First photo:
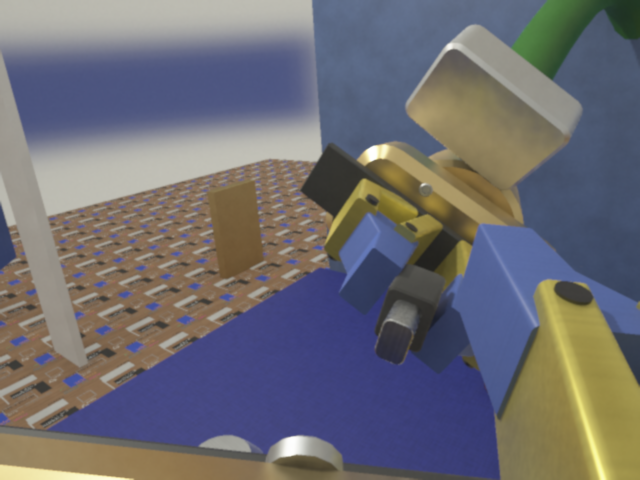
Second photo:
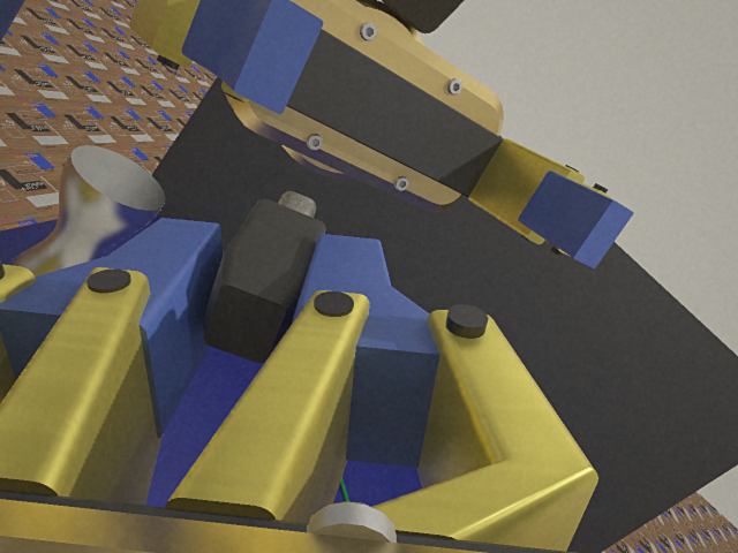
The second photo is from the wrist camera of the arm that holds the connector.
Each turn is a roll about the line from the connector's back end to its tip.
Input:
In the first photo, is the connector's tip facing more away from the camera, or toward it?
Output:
Toward
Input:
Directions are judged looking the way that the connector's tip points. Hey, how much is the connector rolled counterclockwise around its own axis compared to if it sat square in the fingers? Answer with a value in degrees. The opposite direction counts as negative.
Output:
-18
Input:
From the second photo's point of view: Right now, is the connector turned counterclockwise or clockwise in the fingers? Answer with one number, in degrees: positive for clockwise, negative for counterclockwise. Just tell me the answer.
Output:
18
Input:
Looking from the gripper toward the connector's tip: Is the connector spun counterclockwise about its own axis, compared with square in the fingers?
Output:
No
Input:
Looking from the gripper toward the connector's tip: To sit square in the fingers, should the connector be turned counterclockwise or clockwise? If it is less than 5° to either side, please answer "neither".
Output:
Counterclockwise
